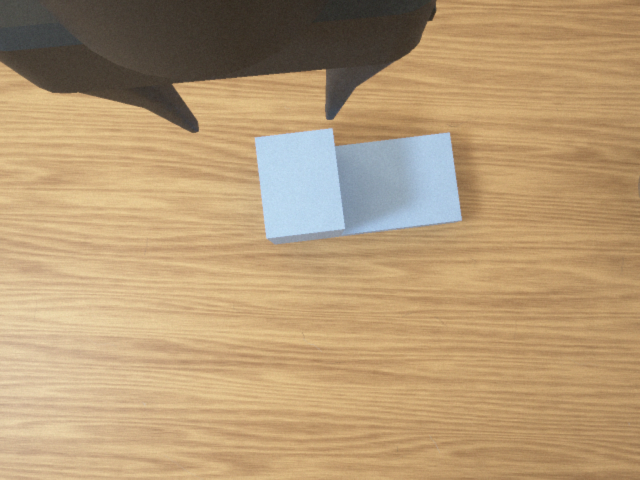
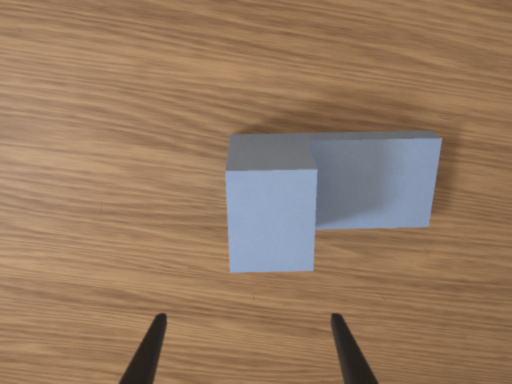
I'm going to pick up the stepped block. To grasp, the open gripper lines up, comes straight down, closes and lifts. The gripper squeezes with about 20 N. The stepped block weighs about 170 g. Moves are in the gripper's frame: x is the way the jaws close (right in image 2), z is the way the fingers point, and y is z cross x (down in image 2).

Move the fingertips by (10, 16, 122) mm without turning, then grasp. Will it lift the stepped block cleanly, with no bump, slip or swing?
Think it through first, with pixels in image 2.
Open fingertips: (222, 198) and (310, 198)
Their height above the table: 20 mm
Way in: clear.
The fingers overlap it by 38 mm from their tips.
Width at the pads: 41 mm
Once gripped, the pads press on it head-on.
Weight: about 170 g
Center of mass: (301, 192), 18 mm horizontally from the middle of where it's gripped
The pads can hold that.
Answer: Yes.

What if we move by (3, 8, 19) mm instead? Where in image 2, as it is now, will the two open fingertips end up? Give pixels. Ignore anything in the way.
(188, 301) and (330, 301)

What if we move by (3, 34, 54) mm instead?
(199, 299) and (311, 299)

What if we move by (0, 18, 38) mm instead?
(186, 291) and (311, 290)

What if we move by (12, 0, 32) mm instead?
(216, 260) and (350, 260)

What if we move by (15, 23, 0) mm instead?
(218, 376) and (371, 375)

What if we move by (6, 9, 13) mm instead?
(193, 314) and (340, 314)
